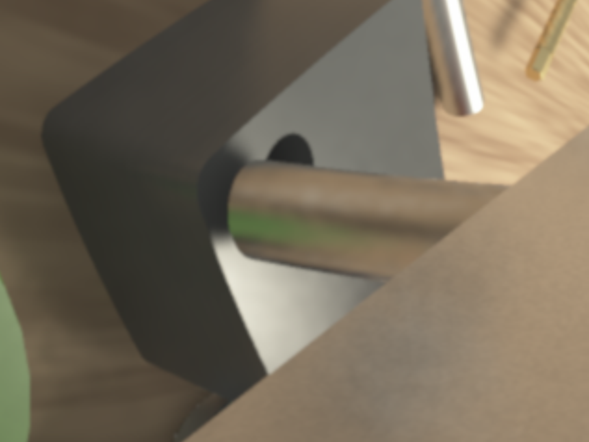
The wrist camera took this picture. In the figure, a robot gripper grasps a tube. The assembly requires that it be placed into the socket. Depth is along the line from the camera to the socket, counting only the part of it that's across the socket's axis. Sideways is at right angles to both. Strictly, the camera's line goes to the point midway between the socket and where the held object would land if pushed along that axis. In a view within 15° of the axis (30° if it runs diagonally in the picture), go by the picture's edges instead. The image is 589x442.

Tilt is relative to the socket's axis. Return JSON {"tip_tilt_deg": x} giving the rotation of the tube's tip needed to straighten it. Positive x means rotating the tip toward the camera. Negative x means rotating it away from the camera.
{"tip_tilt_deg": -2}

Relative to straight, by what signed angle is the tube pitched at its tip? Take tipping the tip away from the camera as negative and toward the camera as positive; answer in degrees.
+2°

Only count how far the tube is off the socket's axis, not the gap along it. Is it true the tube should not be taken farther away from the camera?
No

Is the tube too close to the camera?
Yes.

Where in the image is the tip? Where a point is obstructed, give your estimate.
(257, 209)

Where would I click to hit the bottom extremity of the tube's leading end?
(252, 259)

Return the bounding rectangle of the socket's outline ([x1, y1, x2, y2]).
[259, 133, 314, 227]

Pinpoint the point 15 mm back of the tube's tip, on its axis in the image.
(364, 225)

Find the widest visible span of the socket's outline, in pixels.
95

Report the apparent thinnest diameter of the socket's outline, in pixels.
53

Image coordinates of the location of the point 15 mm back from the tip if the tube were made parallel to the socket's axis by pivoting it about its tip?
(360, 239)
